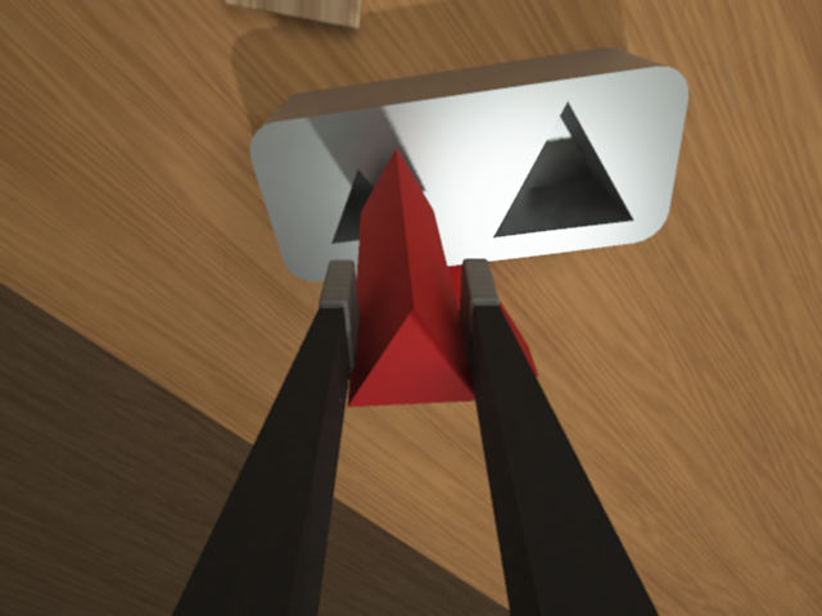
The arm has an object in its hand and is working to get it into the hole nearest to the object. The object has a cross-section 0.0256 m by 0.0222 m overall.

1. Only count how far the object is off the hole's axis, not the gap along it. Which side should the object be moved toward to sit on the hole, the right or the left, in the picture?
left

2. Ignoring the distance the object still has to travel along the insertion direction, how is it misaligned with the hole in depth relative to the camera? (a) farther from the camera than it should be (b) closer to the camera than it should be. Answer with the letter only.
b

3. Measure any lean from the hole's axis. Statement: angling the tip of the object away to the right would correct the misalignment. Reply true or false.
true

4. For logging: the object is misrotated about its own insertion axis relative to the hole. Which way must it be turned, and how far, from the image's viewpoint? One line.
counterclockwise 7.1 degrees

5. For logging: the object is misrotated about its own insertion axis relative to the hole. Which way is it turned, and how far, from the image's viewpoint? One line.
clockwise 7.1 degrees
